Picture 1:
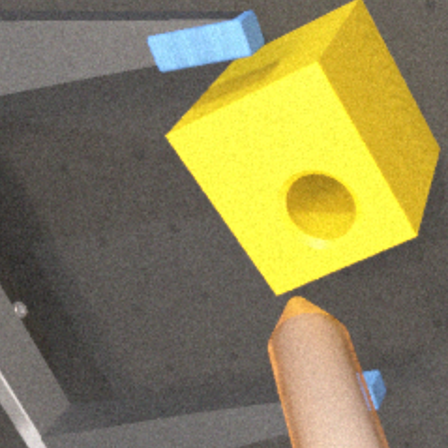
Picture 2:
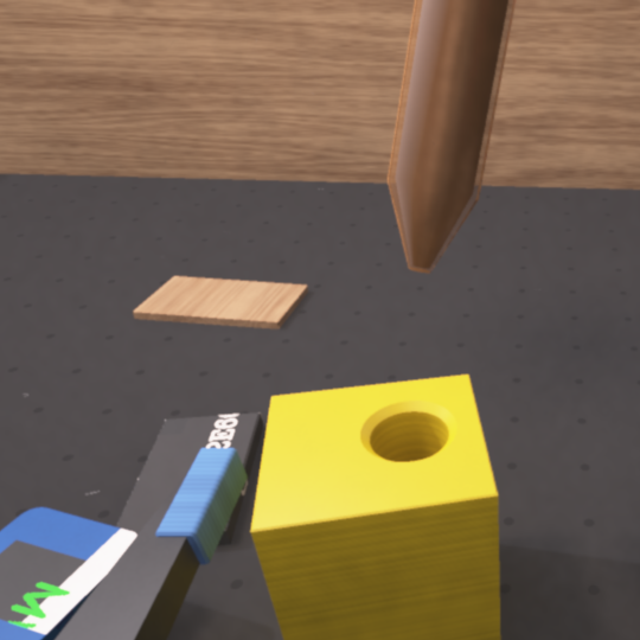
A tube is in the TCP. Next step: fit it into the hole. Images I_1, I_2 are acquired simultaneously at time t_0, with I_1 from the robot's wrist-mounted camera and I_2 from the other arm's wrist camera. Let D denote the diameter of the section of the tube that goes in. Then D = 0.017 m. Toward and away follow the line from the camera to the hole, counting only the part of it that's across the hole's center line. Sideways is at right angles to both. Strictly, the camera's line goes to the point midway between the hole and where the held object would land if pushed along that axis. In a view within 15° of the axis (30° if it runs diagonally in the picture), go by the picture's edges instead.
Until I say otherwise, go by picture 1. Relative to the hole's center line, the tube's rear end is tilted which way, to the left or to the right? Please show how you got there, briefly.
Tip at (297, 304)
30 mm back along its center line: (323, 389)
If it were straight, that would be at (264, 380)
The difference has a component of 57.7 px to the right
At about 5.24 px/mm, that's 57.7 / 5.24 = 11.0 mm
Its rear end leans asin(11.0 / 30) = 22° that way, so its tip points to the left
Final answer: Right
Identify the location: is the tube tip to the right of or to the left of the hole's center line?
Right
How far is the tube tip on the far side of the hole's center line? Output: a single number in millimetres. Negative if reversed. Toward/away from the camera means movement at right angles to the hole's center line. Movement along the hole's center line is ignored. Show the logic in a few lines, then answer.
Picture 1: tip at (297, 304), hole at (319, 210)
Picture 2: tip at (419, 270), hole at (409, 429)
Let g be the gap along the axis, d the offset away from picture 1's camera, and s the offset to the right in picture 1
s ≈ 4.1 mm
In picture 1 it looks 20.6 mm out along the axis: 0.46 g + 0.89 d - 0.02 s = 20.6
In picture 2 it looks 29.9 mm out along the axis: 0.77 g - 0.51 d + 0.38 s = 29.9
Solving: g = 38.9 mm, d = 3.1 mm
Final answer: +3.1
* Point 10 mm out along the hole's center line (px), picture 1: (311, 227)
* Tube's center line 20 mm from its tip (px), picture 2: (438, 164)
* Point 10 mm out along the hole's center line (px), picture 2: (405, 393)
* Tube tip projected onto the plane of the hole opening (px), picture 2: (432, 427)
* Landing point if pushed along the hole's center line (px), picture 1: (330, 228)
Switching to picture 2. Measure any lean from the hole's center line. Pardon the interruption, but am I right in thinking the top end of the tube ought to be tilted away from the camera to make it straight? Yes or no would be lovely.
No
